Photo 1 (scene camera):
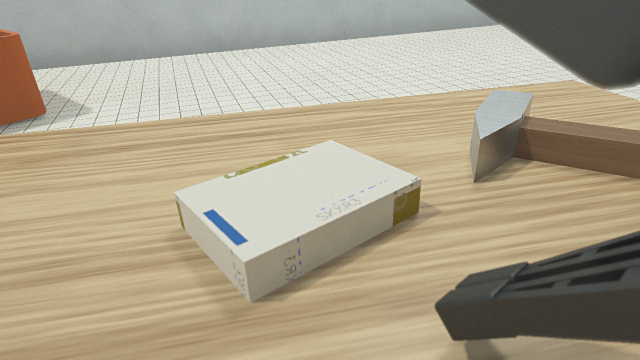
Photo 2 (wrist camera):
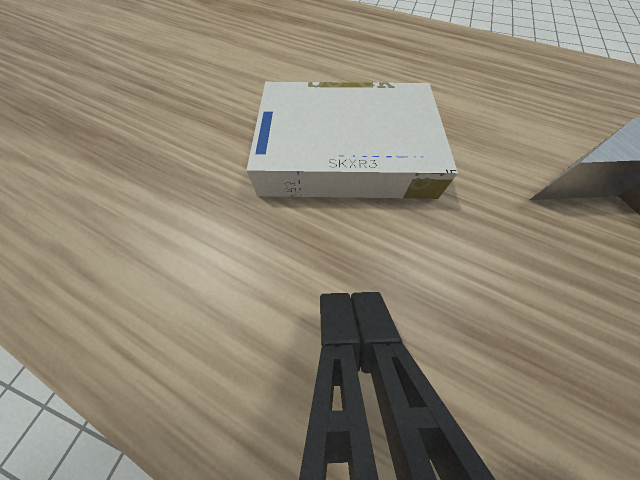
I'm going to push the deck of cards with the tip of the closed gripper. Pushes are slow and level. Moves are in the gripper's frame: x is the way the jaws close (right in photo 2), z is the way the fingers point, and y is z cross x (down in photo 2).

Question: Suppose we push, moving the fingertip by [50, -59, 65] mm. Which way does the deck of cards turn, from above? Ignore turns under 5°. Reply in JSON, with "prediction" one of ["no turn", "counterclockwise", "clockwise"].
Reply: {"prediction": "counterclockwise"}

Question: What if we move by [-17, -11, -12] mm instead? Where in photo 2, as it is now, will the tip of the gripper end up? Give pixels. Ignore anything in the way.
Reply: [294, 303]

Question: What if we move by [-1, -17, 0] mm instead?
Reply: [348, 259]
